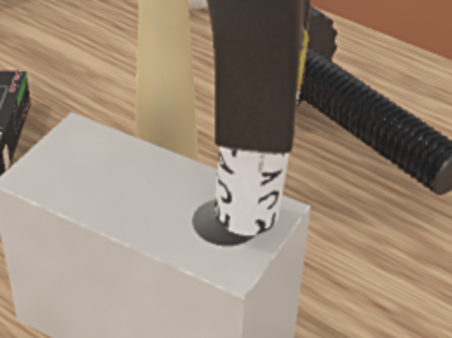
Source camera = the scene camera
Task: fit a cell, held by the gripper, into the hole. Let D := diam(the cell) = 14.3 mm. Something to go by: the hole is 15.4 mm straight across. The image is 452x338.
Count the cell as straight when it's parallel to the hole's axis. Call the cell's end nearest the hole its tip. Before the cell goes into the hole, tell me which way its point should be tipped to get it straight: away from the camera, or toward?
Toward
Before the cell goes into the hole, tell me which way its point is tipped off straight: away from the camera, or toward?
Away
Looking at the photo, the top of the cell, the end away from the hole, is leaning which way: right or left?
right
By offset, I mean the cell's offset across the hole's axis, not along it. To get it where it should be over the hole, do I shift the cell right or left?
left
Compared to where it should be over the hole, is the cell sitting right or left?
right
